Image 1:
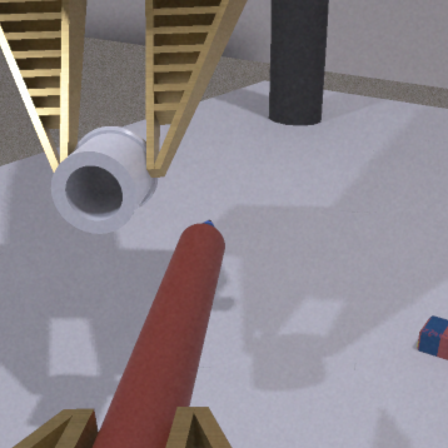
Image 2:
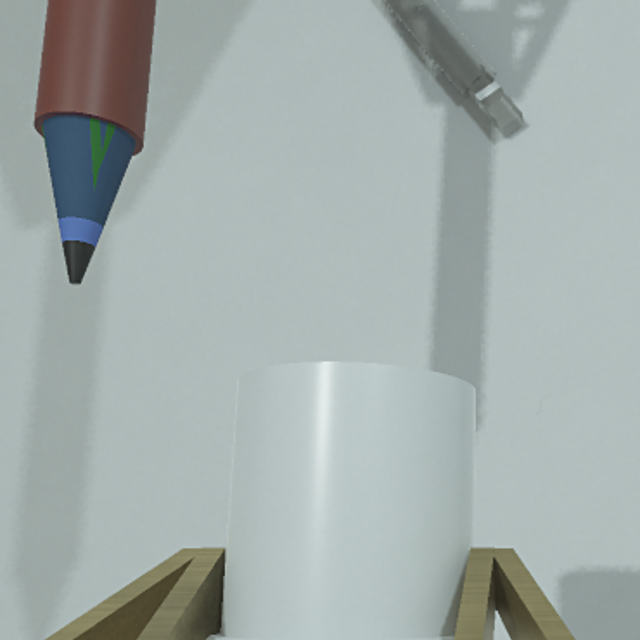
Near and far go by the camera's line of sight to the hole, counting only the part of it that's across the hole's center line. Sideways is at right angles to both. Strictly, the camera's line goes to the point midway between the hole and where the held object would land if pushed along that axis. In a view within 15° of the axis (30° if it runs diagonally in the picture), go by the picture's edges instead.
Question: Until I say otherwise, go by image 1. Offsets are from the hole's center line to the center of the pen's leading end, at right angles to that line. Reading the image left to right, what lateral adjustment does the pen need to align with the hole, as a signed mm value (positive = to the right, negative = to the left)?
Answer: -26.1 mm
